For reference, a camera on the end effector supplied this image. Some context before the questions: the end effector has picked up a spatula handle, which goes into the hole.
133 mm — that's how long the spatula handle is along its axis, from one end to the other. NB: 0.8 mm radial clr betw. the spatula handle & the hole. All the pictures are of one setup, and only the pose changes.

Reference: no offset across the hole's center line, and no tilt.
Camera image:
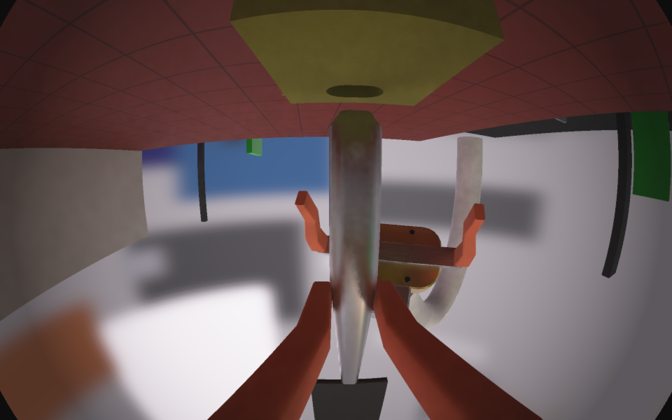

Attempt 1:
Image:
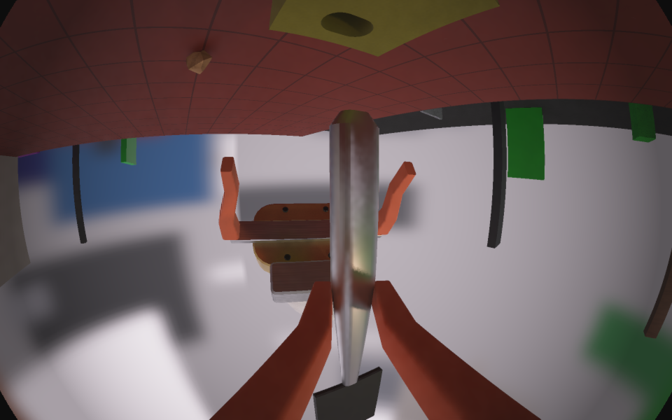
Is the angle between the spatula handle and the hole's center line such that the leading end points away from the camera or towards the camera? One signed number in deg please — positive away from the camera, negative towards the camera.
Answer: 0
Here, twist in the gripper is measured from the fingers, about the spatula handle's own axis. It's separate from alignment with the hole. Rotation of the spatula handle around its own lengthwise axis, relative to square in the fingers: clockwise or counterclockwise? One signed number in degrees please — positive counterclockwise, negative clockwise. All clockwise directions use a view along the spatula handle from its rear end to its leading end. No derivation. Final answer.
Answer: -28
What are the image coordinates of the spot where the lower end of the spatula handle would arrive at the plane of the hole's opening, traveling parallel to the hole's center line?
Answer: [352, 31]
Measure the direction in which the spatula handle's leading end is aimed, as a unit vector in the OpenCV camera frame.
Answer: [0.00, -0.99, -0.16]
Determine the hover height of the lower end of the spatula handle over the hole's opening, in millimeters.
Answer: 26.3

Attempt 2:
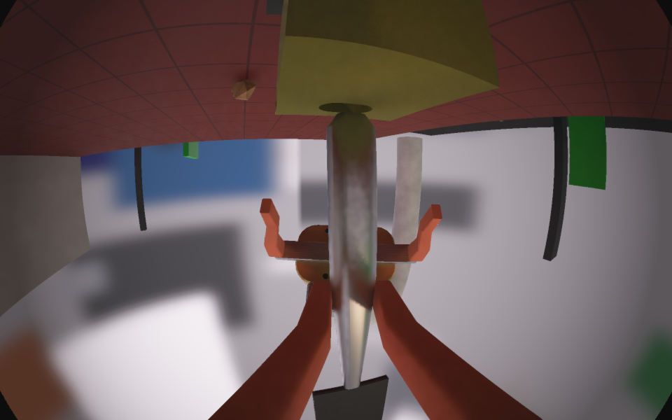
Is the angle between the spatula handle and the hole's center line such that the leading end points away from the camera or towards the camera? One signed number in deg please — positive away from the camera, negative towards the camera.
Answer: 4
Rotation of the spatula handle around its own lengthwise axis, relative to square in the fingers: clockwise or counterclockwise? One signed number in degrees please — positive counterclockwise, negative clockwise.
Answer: -15
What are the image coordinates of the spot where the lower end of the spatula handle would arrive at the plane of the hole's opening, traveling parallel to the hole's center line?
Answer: [350, 107]
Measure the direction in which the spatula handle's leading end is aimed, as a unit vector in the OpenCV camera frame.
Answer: [-0.02, -0.99, -0.10]
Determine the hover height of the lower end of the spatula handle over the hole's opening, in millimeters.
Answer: 2.2

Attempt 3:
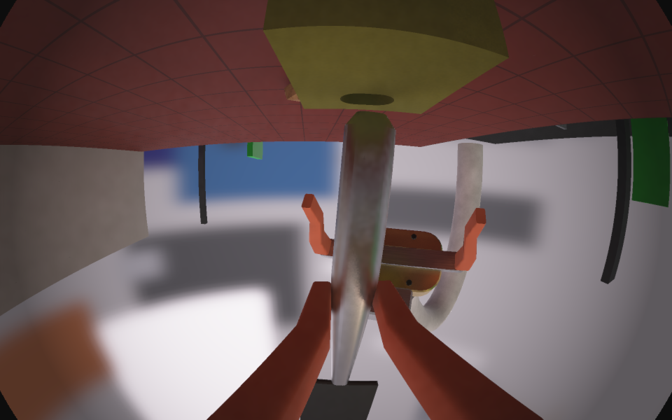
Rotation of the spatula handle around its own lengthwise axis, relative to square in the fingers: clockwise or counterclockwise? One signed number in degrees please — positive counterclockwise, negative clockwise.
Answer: 0
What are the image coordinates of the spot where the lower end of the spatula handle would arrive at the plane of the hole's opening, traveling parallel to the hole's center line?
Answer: [371, 96]
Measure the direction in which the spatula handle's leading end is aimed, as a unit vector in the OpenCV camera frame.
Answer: [0.09, -0.98, -0.15]
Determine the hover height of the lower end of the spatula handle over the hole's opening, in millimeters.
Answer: 5.1

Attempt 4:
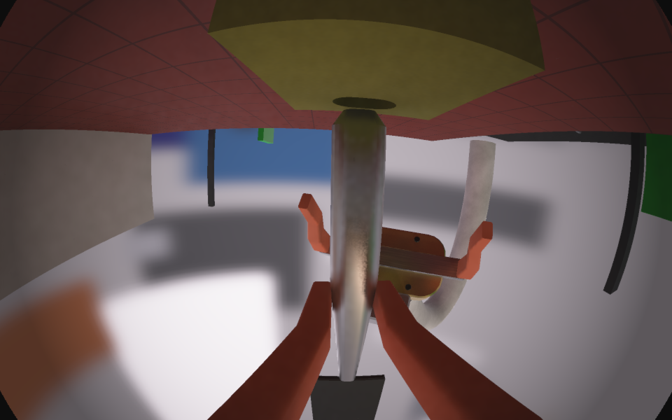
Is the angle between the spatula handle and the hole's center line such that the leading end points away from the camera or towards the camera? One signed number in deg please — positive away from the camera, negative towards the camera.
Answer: -1
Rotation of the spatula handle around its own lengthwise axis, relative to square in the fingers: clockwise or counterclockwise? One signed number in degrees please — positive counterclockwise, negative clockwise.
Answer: 0
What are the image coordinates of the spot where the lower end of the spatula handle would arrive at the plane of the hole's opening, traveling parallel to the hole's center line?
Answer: [359, 106]
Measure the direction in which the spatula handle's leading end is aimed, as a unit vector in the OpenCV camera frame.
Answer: [0.02, -0.98, -0.21]
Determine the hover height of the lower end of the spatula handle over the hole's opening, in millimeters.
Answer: 1.3

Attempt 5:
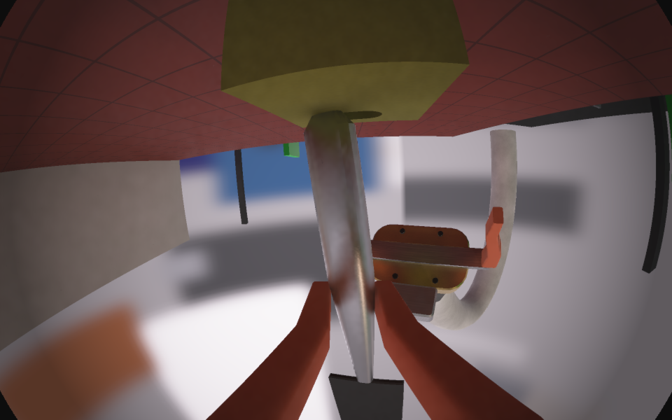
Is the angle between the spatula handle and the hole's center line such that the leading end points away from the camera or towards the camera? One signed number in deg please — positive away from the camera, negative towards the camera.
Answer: 0
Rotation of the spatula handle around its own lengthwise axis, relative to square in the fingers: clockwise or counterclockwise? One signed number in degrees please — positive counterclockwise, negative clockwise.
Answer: 19
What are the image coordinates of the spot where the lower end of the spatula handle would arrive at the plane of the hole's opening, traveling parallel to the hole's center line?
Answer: [326, 112]
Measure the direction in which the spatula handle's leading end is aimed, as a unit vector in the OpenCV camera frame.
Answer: [-0.15, -0.97, -0.17]
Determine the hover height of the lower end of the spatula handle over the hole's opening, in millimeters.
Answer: 0.5

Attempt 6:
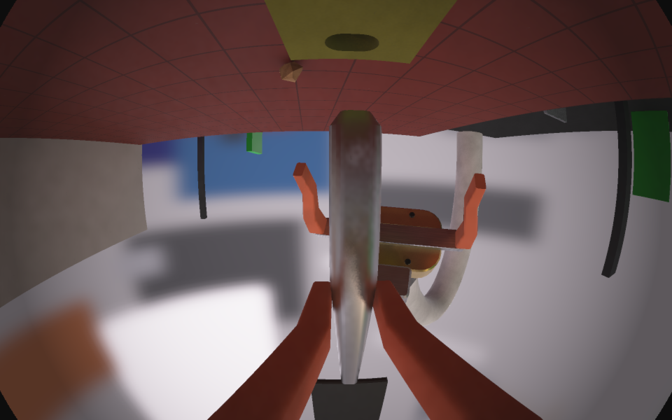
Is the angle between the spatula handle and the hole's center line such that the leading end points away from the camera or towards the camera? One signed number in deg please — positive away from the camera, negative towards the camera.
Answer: 0
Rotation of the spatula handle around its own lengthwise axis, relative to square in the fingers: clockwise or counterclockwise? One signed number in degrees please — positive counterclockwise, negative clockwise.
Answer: 0
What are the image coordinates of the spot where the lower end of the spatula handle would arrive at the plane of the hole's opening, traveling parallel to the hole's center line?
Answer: [354, 42]
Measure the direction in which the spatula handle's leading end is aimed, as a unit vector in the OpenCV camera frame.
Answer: [0.00, -0.99, -0.17]
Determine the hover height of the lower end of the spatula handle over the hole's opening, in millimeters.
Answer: 21.6

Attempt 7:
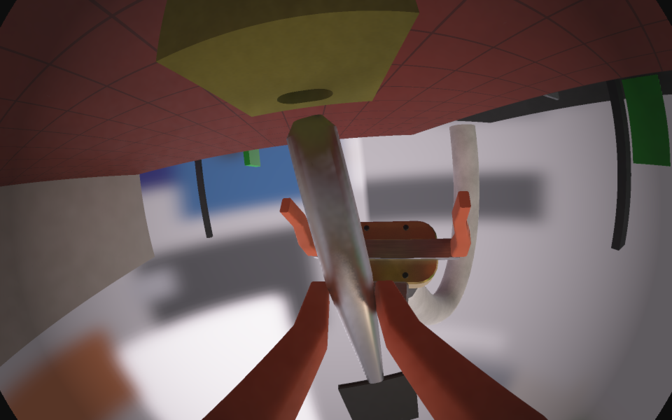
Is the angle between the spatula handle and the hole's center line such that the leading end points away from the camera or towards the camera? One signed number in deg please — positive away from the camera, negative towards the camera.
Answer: 2
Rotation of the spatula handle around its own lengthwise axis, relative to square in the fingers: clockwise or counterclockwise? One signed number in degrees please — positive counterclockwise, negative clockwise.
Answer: 0
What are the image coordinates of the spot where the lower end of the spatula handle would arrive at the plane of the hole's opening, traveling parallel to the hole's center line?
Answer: [305, 97]
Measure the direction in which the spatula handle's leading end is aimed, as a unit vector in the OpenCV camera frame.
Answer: [-0.25, -0.96, -0.14]
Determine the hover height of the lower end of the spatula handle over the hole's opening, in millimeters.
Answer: 6.5
